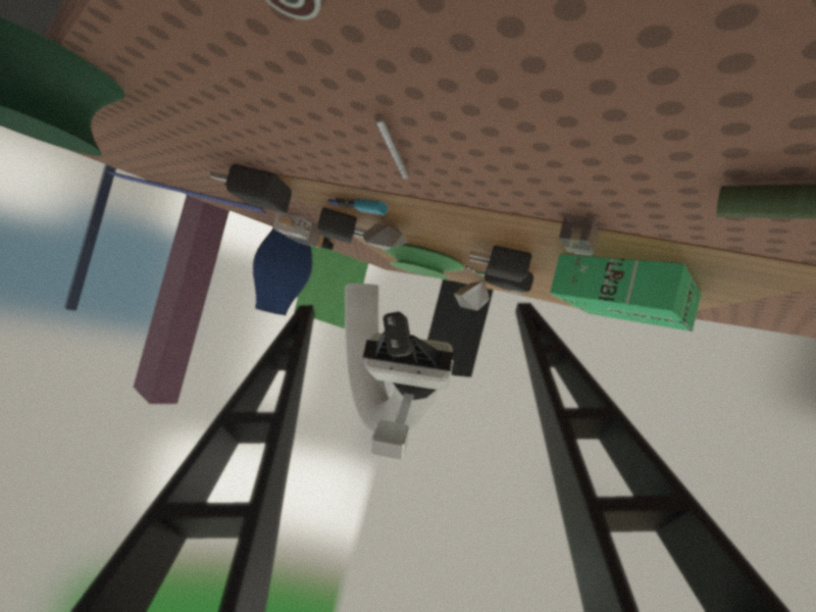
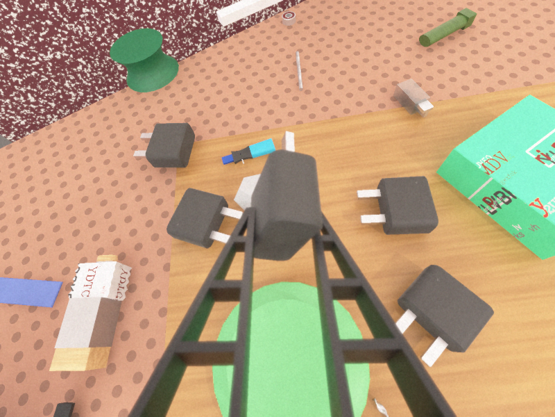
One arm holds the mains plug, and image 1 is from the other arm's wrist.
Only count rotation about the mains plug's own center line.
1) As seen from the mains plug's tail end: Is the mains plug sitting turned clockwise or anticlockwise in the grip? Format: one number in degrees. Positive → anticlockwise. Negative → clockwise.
-18
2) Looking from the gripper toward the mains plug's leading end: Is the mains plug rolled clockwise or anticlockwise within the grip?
Clockwise
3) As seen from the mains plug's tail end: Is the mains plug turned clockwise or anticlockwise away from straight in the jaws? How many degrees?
Clockwise, 18 degrees
